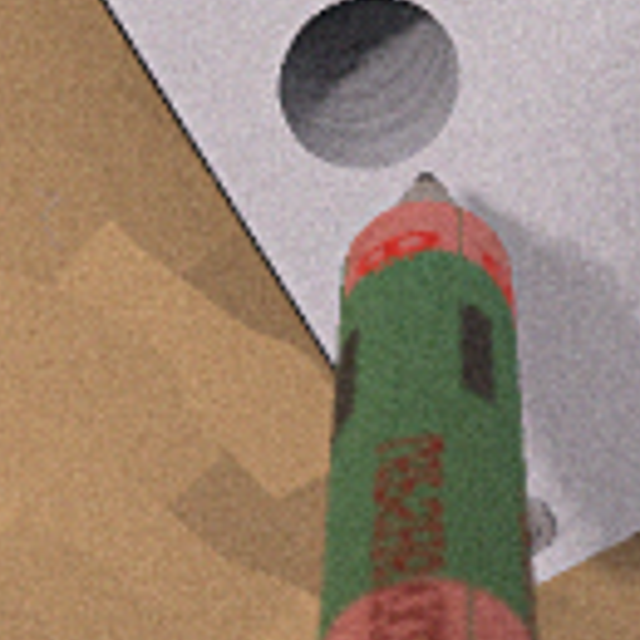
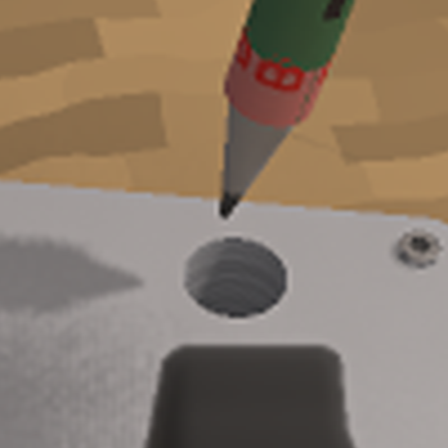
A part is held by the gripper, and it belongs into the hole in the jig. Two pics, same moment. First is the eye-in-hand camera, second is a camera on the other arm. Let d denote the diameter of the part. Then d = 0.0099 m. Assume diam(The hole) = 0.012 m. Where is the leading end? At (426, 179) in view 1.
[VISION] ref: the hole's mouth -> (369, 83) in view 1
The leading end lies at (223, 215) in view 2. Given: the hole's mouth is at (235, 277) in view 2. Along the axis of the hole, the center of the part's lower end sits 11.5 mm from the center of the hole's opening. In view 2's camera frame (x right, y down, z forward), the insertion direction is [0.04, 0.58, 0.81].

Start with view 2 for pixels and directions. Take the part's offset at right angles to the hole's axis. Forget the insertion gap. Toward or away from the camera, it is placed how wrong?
Too much toward the camera
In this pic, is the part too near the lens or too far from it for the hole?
Too near
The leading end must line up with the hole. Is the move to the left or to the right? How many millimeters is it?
right, 2.0 mm
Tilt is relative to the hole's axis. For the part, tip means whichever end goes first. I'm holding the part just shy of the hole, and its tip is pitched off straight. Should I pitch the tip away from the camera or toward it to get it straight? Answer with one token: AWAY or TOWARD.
AWAY
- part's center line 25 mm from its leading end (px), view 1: (427, 327)
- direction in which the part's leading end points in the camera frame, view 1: [0.00, -0.55, 0.84]
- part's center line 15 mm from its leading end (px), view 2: (260, 117)
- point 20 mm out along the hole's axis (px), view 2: (248, 159)
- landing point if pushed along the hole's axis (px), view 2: (216, 281)
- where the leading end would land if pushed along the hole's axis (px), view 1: (396, 102)
